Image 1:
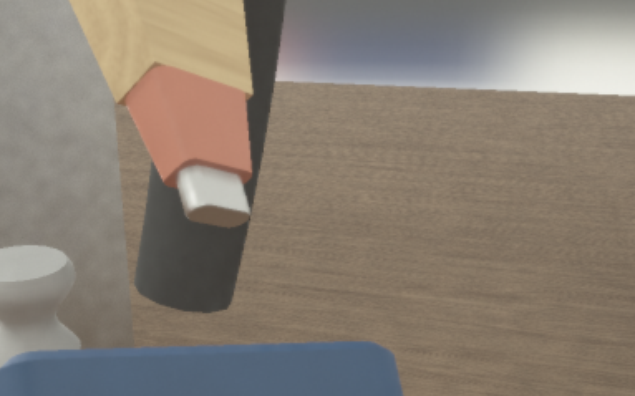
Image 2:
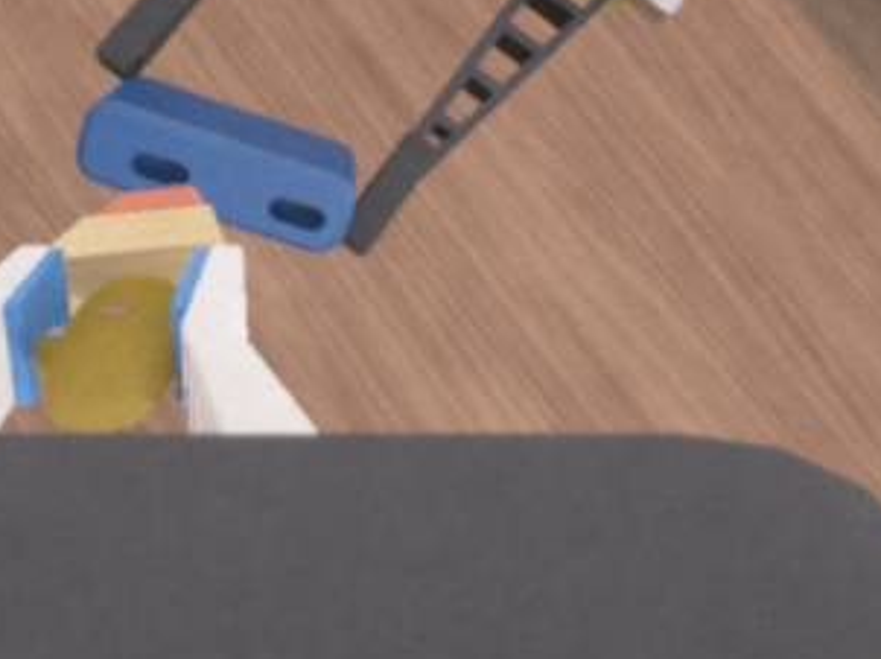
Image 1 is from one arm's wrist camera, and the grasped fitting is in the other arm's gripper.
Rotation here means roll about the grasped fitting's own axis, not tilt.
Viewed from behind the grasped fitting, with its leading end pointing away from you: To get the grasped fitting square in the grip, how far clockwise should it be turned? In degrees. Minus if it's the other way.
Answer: +4
